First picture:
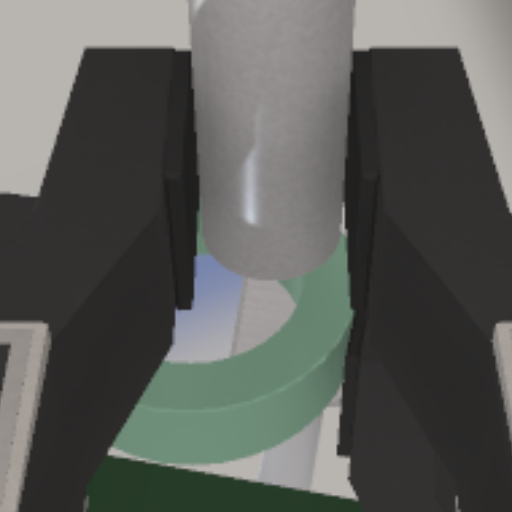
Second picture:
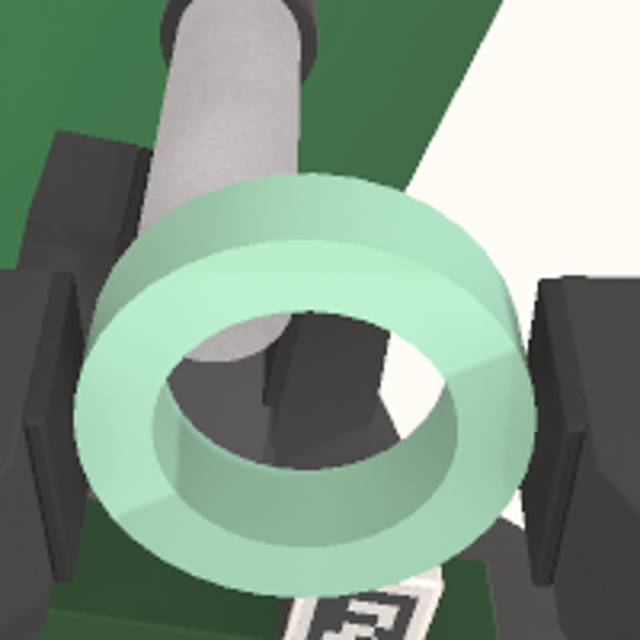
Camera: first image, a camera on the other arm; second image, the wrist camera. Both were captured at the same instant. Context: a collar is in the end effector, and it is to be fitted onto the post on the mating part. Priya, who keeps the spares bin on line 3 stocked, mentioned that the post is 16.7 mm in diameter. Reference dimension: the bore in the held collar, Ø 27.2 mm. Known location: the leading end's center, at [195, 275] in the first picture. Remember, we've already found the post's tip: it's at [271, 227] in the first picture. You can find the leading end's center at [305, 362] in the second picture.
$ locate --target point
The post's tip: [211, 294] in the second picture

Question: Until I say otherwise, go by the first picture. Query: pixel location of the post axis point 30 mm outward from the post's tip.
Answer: [271, 375]
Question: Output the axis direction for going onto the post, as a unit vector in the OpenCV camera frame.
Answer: [0.00, -0.72, -0.70]
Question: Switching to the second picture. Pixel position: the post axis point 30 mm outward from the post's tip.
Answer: [190, 496]
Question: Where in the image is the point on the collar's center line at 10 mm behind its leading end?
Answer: [305, 429]
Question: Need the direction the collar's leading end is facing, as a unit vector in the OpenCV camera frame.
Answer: [0.00, -0.62, 0.79]
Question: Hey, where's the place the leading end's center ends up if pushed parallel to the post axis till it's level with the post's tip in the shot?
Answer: [306, 306]
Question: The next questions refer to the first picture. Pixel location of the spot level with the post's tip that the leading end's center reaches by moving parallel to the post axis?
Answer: [192, 223]
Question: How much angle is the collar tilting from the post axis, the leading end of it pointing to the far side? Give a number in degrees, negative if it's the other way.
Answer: 0
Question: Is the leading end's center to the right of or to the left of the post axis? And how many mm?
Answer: left, 9.5 mm
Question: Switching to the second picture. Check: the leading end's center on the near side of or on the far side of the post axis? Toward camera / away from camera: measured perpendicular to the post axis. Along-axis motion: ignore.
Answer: far side
